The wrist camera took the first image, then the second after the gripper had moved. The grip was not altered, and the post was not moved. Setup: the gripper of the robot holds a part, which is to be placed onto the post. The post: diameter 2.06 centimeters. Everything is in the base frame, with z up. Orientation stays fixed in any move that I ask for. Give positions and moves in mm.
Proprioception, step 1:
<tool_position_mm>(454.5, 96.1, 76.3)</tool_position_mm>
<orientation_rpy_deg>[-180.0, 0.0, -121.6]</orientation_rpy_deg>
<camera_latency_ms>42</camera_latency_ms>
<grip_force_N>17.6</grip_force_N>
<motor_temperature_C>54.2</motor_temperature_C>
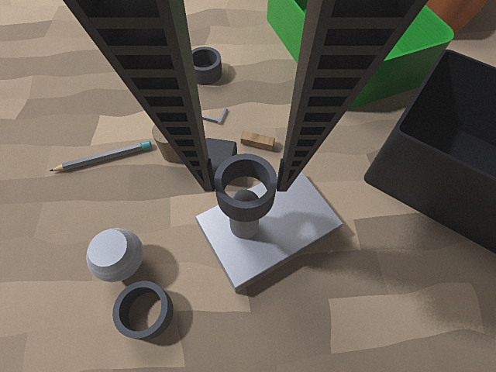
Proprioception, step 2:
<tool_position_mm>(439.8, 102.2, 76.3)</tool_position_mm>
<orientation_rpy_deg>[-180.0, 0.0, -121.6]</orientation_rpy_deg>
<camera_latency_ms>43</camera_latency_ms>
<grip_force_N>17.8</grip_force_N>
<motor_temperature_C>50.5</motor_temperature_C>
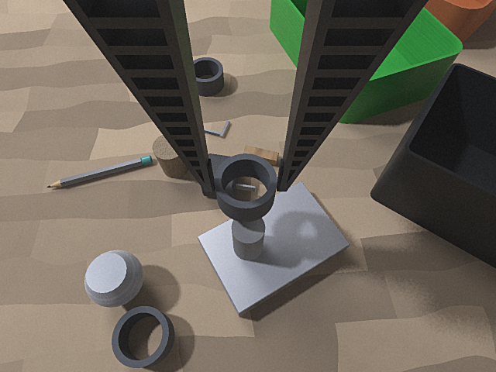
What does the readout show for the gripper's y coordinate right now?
102.2
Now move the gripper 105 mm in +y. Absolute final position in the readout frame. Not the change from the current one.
(439.8, 207.2, 76.3)
